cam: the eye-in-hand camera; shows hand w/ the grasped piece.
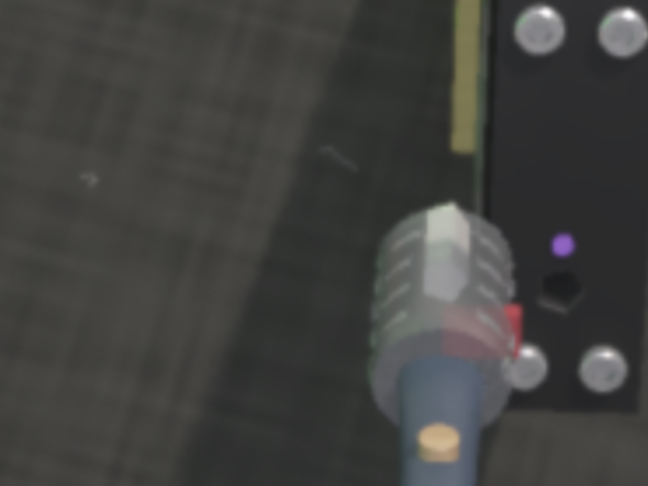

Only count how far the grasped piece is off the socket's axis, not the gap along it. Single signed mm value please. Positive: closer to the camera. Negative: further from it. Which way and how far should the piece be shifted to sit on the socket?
-12.6

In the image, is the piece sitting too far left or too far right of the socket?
Left
